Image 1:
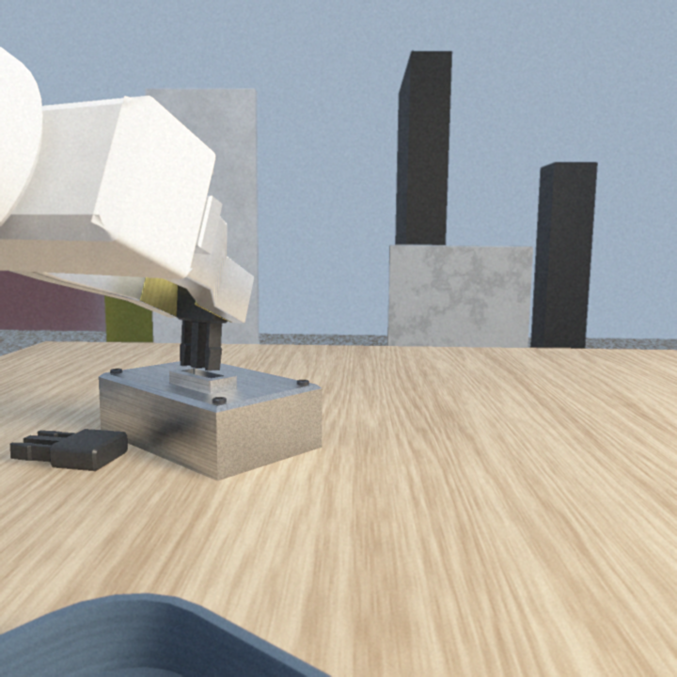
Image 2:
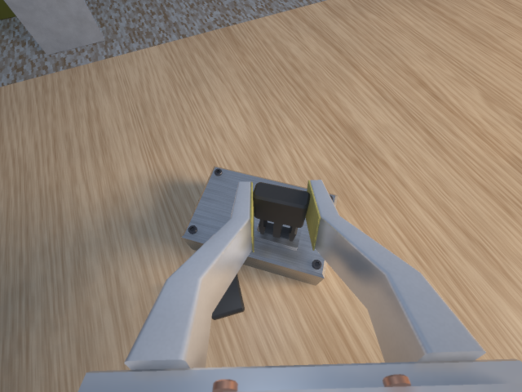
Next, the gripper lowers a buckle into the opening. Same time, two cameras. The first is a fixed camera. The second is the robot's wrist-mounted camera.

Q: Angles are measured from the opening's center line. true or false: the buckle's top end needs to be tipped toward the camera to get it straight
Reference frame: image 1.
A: true
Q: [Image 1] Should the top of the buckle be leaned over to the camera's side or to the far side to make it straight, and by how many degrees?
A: To the camera's side, 5 degrees.
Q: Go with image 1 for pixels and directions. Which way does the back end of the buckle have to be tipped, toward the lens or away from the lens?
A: Toward the lens
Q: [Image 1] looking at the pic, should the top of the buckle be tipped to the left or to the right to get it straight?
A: left
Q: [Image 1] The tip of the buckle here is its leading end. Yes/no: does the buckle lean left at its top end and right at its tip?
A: no
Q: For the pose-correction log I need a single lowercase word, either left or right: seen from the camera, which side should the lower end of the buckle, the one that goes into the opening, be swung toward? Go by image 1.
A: right
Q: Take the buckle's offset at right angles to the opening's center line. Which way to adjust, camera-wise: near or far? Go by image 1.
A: Far.
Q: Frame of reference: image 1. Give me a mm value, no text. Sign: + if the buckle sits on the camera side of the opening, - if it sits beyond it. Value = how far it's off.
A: 2.3
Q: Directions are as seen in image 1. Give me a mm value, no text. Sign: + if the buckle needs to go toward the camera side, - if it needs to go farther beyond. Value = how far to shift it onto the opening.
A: -2.3
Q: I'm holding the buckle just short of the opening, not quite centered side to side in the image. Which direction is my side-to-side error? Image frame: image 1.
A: Leftward.
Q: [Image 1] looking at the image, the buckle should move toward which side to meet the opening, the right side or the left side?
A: the right side
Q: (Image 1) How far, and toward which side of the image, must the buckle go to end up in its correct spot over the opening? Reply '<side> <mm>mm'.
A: right 1.0mm
